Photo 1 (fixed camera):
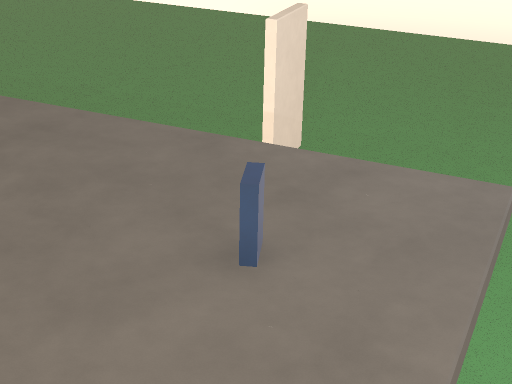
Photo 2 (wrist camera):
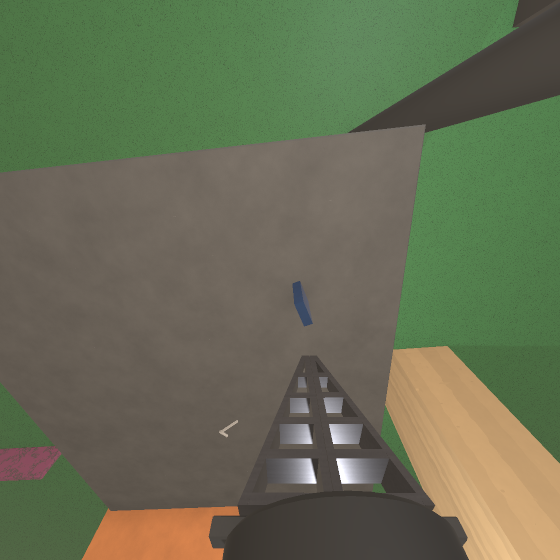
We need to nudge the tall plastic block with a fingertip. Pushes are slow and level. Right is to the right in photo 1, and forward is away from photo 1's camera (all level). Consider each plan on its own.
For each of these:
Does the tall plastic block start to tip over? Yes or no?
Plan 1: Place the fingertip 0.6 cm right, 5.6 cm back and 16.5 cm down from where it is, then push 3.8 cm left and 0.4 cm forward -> Yes
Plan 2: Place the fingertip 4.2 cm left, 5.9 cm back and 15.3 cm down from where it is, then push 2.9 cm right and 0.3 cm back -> Yes
